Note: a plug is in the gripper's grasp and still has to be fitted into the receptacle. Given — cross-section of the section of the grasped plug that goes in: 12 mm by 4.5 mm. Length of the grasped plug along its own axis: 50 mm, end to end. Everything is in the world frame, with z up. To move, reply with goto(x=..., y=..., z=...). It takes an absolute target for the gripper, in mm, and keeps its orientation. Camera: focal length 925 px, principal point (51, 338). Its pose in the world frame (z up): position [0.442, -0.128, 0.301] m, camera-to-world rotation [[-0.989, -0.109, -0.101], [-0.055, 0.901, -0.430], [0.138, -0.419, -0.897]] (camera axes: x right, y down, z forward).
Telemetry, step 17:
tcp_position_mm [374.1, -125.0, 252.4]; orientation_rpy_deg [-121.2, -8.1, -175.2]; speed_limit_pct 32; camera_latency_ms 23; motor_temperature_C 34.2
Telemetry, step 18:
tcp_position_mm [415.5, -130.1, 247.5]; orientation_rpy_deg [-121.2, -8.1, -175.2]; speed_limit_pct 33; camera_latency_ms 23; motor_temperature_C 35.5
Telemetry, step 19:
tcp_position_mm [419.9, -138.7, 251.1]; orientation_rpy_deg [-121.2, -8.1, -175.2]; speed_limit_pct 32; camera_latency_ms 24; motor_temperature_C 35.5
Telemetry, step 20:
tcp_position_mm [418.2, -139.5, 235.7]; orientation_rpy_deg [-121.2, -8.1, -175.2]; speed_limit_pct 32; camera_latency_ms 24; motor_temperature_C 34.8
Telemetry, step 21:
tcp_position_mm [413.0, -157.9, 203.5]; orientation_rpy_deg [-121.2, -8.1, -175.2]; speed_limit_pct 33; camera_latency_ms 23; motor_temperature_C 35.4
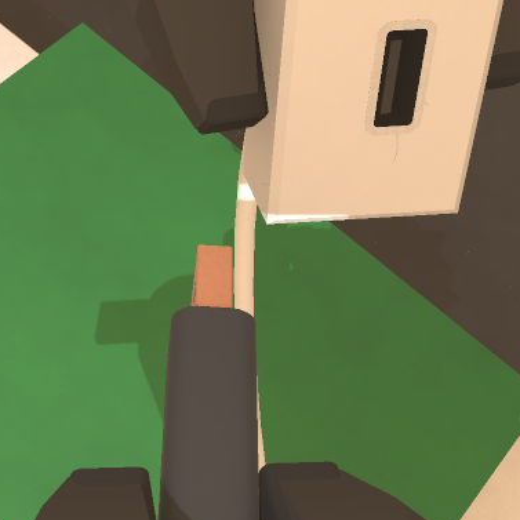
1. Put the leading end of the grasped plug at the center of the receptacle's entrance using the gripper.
goto(x=393.9, y=-178.0, z=224.0)
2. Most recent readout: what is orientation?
[-121.2, -8.1, -175.2]
